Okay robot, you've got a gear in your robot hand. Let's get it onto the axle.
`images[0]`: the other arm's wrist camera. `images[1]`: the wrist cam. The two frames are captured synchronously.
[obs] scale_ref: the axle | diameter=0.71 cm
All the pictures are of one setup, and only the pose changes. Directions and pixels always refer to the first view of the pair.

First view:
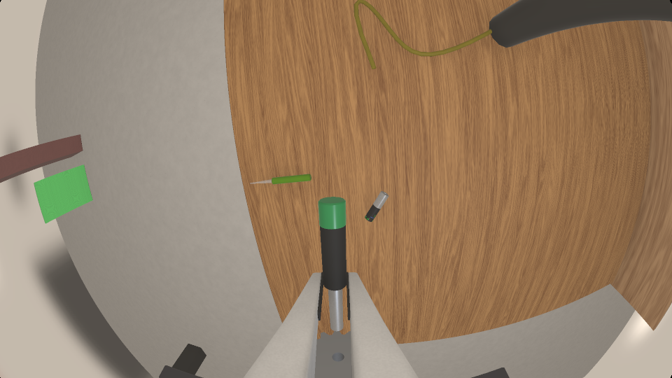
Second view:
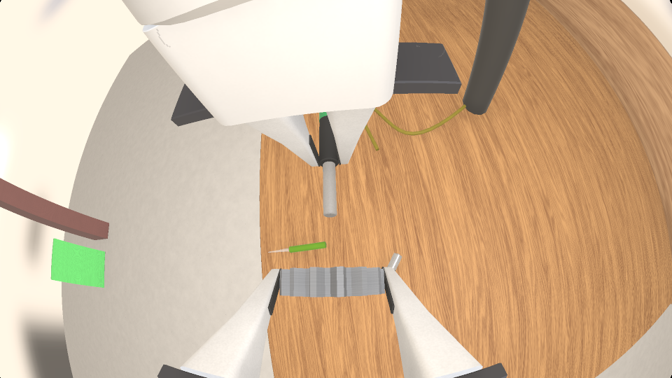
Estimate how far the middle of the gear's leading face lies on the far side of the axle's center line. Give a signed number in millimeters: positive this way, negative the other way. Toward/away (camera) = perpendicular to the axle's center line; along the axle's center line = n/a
0.1
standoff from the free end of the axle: 29.1 mm

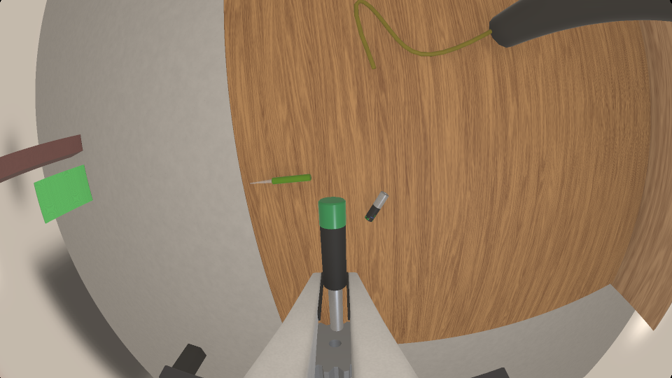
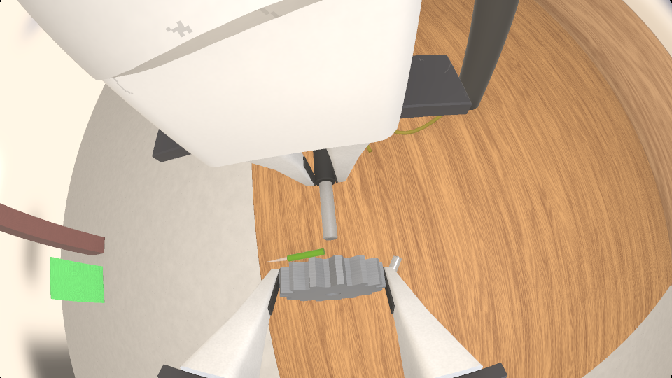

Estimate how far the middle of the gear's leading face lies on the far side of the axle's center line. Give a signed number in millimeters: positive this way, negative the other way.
1.1
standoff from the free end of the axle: 15.7 mm

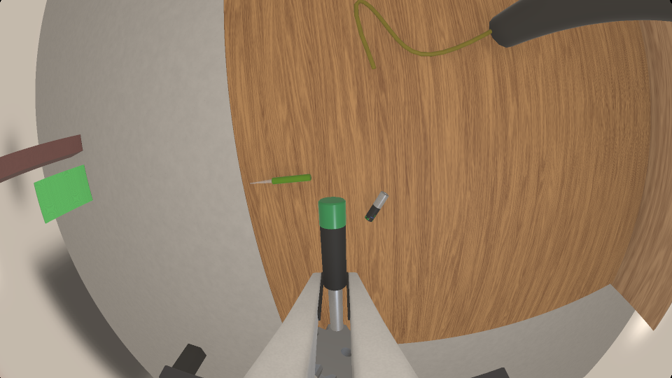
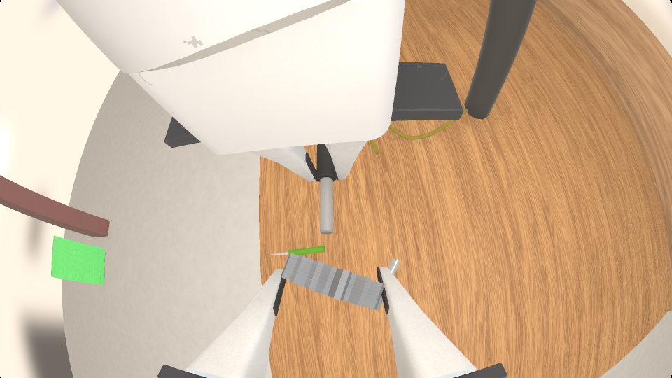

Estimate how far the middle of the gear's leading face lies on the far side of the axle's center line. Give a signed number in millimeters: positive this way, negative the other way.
-2.6
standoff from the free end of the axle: 20.5 mm

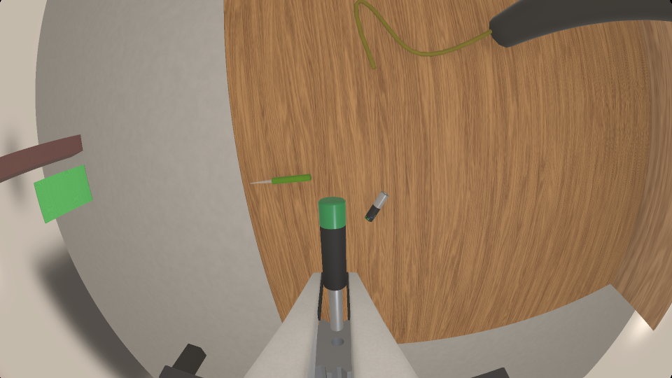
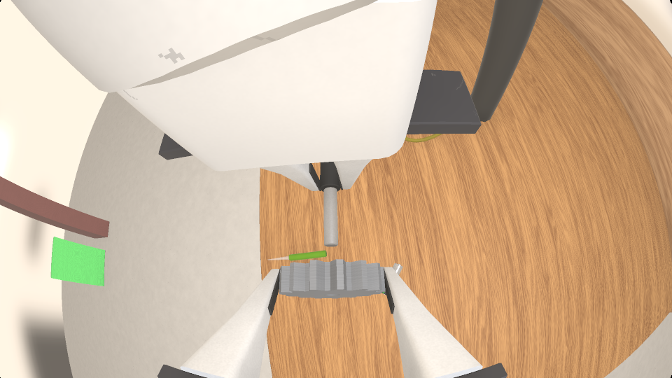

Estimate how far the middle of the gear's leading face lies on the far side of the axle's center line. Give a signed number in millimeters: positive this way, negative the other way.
-0.2
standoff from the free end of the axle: 12.8 mm

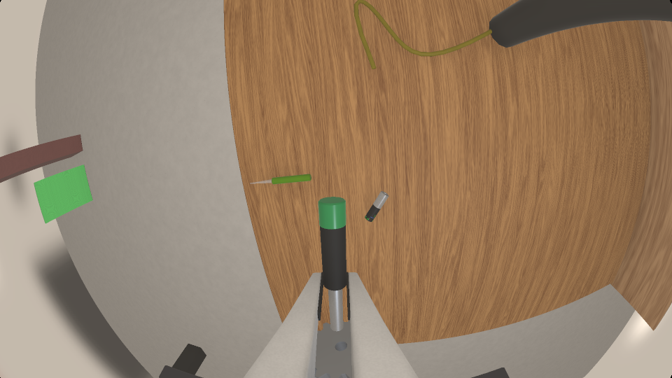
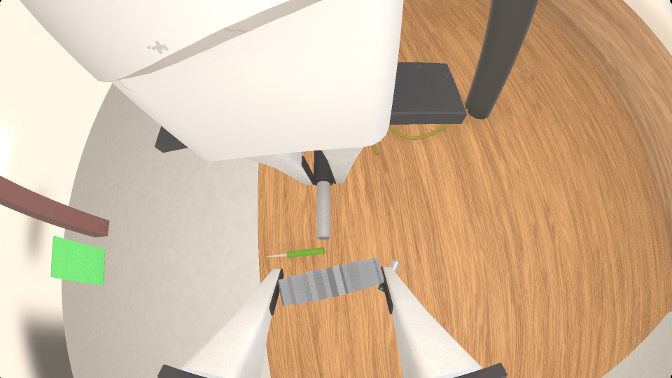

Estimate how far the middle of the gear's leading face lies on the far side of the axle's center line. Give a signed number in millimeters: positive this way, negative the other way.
-0.4
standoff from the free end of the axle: 17.0 mm

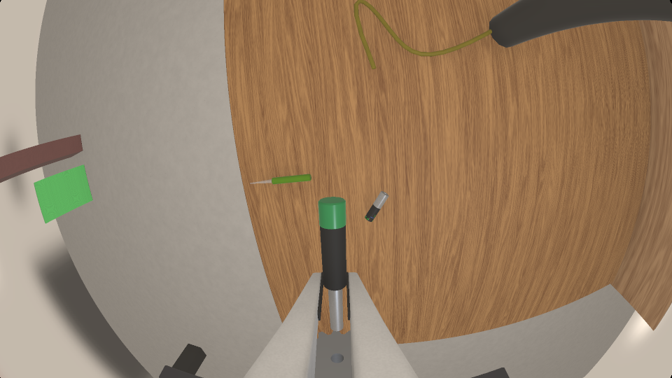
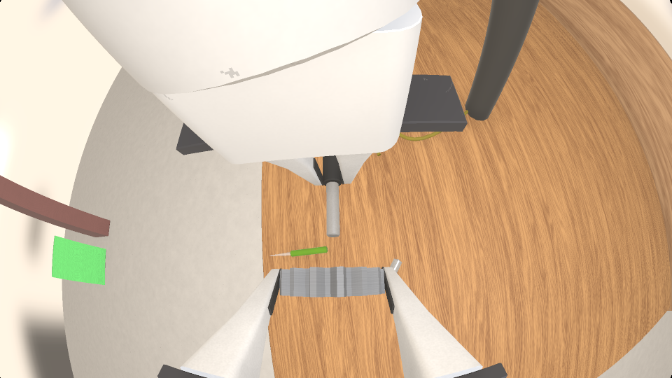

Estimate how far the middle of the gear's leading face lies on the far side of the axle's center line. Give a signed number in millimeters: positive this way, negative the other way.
-7.8
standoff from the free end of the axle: 19.8 mm
